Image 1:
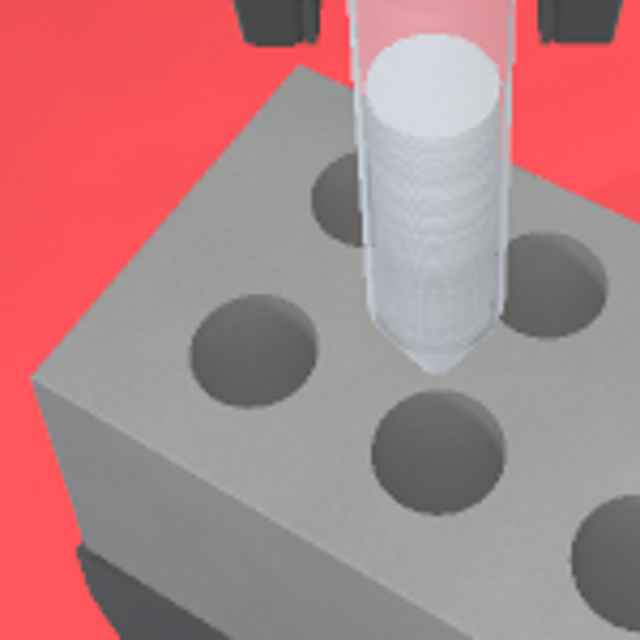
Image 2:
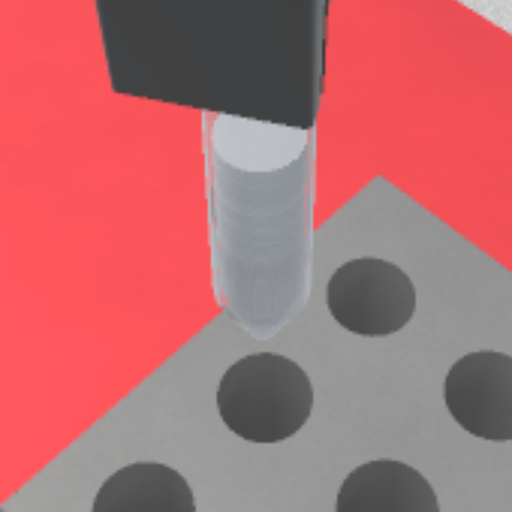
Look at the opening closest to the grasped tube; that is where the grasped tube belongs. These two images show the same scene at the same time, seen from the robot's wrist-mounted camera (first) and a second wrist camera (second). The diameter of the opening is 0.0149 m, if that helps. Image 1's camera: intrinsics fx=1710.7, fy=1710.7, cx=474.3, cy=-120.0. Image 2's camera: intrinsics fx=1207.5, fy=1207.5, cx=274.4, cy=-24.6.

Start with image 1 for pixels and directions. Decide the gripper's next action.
It's lined up and straight, so guide it straight in.

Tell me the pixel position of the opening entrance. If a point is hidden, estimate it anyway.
(438, 450)

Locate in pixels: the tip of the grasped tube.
(437, 359)

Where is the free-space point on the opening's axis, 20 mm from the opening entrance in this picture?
(437, 354)

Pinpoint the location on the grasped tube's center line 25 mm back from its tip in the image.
(434, 216)

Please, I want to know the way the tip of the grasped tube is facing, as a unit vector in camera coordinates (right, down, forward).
[-0.01, 0.72, 0.69]

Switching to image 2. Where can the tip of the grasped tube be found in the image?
(262, 329)

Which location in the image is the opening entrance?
(265, 396)

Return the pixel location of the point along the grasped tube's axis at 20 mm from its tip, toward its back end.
(261, 249)

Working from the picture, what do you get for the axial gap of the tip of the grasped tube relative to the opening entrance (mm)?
19.4 mm

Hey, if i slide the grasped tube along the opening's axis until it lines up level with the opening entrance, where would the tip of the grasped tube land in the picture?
(263, 396)

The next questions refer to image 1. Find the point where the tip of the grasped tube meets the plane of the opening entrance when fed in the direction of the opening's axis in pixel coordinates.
(438, 452)
